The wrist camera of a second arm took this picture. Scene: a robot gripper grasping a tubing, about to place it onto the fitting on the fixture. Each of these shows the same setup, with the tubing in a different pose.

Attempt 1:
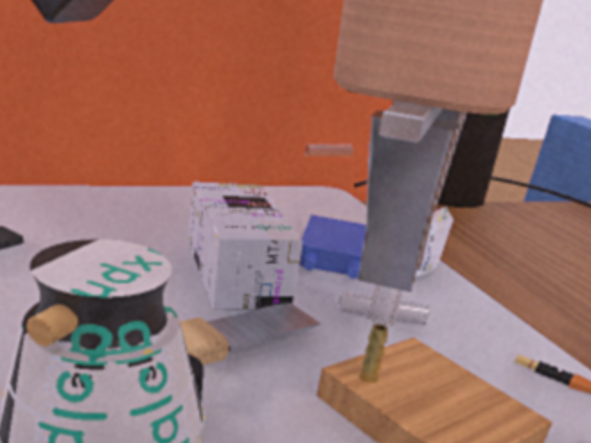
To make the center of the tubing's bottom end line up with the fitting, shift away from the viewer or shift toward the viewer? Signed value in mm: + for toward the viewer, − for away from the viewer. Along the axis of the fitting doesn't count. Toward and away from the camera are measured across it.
-1.6
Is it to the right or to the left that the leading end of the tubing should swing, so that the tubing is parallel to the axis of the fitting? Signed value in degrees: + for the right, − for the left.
2
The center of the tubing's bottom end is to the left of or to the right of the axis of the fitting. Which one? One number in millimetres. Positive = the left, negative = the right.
0.5
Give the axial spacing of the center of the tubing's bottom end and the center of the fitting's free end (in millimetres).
3.1 mm

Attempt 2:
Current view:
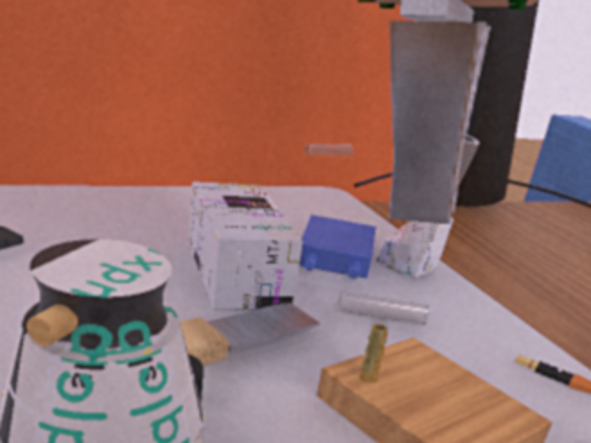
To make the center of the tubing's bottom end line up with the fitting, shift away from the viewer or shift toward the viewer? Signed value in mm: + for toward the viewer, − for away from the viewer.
-0.1
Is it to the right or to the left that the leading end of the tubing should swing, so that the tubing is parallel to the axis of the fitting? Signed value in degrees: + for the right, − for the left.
11
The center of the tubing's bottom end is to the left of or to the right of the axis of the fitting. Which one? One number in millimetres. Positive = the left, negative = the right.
-3.1
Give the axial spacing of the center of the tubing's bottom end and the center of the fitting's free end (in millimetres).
27.6 mm

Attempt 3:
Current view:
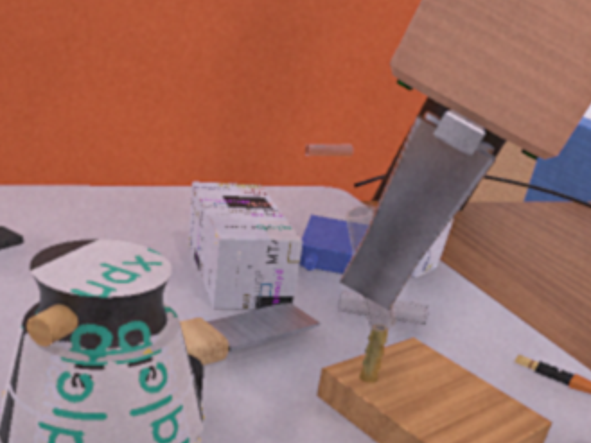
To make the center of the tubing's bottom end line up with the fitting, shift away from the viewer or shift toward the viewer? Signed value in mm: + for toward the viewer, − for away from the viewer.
-3.3
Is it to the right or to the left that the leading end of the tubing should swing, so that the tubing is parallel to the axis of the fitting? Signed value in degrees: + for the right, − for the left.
-20
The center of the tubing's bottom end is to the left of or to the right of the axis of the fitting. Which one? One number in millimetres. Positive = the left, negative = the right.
-0.4
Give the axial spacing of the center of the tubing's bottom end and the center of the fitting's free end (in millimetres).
3.3 mm

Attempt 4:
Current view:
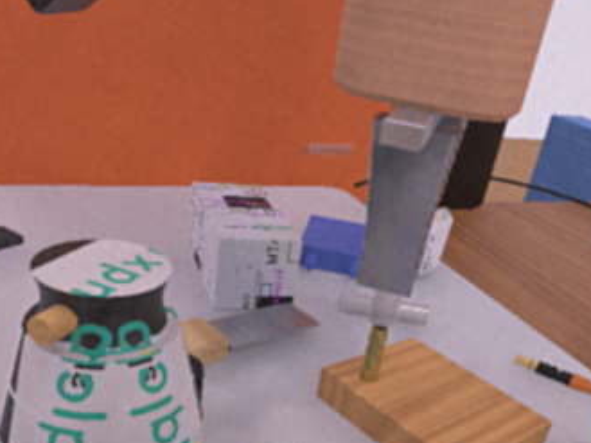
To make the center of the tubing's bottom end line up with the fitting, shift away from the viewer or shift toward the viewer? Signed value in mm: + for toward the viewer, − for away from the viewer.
0.0
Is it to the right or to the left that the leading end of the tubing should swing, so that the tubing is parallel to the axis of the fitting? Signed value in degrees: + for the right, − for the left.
0
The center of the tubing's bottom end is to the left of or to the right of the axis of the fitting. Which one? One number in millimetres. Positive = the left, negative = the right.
0.0
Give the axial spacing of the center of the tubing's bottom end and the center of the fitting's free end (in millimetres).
2.6 mm

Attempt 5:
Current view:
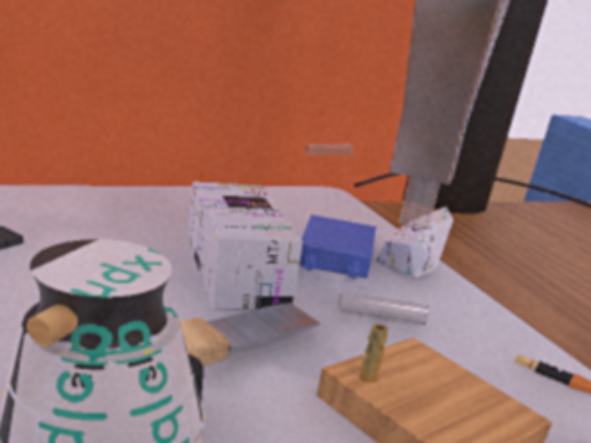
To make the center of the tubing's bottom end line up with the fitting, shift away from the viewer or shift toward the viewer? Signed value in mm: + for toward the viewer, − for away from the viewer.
-0.1
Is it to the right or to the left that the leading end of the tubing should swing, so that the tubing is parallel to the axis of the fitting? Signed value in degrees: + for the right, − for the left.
0
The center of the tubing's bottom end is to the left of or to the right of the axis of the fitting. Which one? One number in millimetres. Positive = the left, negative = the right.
-3.0
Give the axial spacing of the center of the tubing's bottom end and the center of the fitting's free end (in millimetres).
39.0 mm

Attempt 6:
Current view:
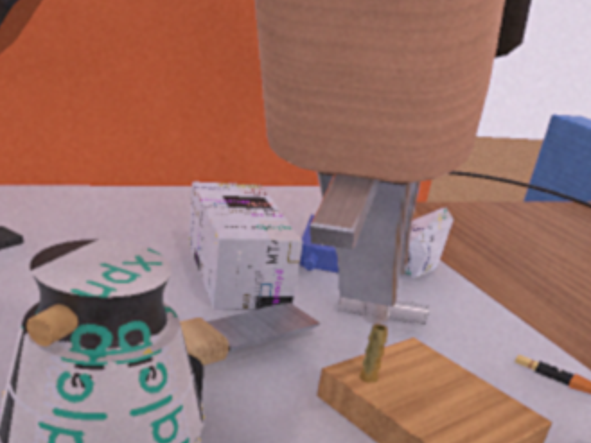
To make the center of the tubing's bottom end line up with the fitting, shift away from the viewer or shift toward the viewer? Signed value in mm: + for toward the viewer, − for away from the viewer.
0.2
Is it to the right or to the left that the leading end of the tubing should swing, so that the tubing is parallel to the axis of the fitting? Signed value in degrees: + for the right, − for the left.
-7
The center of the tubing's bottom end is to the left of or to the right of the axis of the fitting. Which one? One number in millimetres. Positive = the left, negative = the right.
2.7
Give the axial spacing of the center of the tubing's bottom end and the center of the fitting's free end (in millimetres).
4.5 mm

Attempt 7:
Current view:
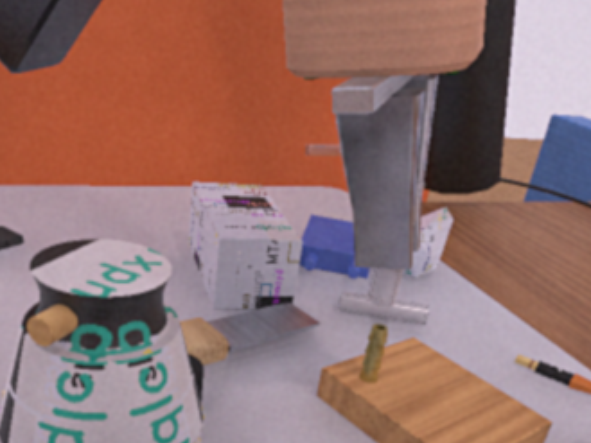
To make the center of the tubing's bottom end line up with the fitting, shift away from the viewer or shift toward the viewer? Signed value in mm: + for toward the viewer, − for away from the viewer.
0.6
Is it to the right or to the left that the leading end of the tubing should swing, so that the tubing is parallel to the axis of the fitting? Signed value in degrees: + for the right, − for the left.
1
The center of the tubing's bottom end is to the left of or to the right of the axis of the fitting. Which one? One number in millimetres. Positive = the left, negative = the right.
1.9
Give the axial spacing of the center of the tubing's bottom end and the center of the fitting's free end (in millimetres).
9.5 mm

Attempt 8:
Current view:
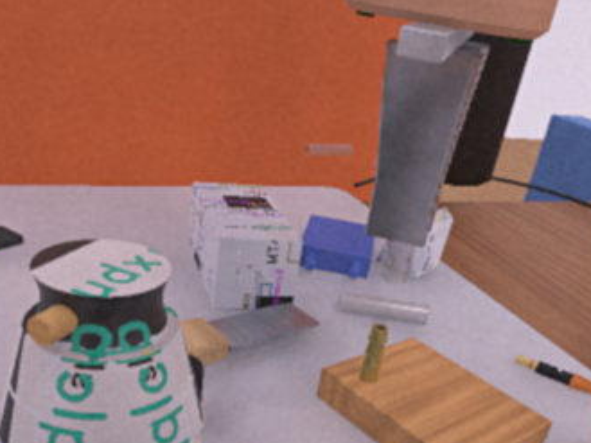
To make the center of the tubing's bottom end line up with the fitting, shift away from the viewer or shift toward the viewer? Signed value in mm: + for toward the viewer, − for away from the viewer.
-8.8
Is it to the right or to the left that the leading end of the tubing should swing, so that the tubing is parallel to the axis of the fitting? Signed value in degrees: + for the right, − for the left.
-2
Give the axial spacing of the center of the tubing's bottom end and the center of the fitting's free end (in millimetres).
22.9 mm
